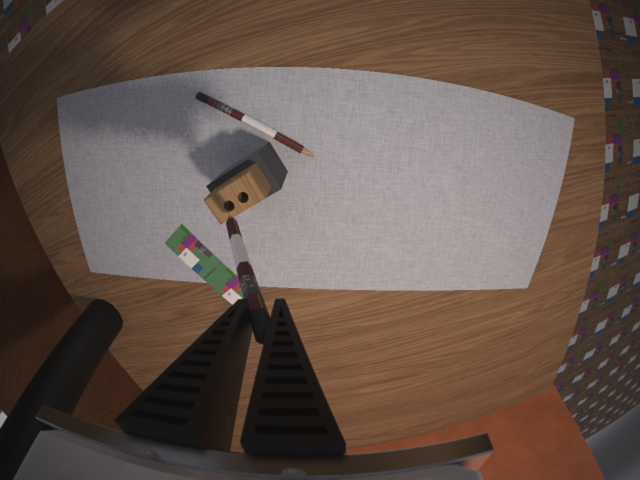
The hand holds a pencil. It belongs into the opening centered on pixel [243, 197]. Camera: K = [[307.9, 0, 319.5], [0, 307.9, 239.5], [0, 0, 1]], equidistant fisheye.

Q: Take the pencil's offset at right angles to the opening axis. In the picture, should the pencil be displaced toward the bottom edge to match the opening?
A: No
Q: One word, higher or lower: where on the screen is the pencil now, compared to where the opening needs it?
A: lower
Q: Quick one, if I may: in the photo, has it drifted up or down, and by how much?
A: Down, 13 mm
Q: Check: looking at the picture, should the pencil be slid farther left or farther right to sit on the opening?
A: Farther right
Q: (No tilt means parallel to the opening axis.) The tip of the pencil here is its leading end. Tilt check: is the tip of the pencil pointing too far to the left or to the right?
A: left
